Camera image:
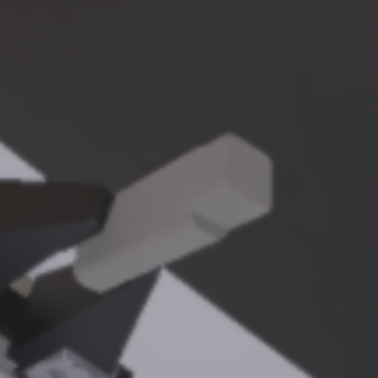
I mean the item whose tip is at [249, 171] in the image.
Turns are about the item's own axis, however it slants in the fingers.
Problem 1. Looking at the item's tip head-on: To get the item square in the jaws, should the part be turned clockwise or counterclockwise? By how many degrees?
Clockwise, 13 degrees
